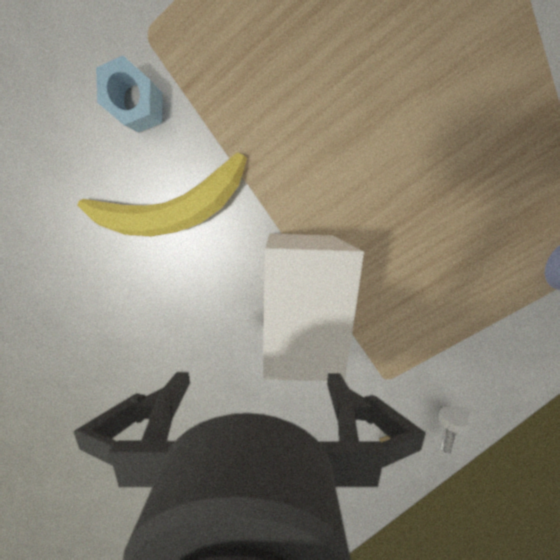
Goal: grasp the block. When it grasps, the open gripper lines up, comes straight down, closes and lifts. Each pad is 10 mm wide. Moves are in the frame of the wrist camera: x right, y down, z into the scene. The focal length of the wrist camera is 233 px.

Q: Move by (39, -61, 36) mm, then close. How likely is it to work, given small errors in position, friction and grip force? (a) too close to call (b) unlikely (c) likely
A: c
